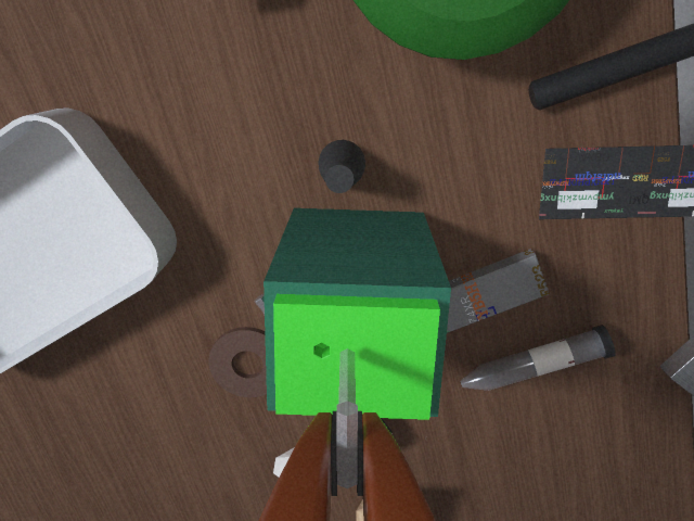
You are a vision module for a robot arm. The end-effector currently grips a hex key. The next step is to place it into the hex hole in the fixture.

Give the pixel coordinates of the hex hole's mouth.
[321, 350]

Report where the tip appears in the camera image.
[347, 355]

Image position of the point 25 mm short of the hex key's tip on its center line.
[347, 393]

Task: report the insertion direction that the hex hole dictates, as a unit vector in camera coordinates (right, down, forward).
[0.02, -0.36, 0.93]

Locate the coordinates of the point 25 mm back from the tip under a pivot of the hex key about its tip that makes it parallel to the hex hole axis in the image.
[345, 392]

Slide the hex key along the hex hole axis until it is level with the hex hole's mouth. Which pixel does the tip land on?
[347, 347]

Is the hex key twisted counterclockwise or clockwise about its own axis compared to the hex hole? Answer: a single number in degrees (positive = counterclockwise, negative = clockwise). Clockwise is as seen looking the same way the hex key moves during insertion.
2

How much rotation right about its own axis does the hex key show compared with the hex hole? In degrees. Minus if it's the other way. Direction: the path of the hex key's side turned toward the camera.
-2

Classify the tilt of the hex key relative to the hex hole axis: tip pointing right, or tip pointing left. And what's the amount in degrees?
1° left

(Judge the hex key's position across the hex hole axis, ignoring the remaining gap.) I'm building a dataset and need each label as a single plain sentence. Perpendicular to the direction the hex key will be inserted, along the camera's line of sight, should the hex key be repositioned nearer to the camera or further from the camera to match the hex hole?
It should be repositioned further from the camera.

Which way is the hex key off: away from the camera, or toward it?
toward

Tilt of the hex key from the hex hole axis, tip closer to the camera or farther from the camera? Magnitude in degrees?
1° closer
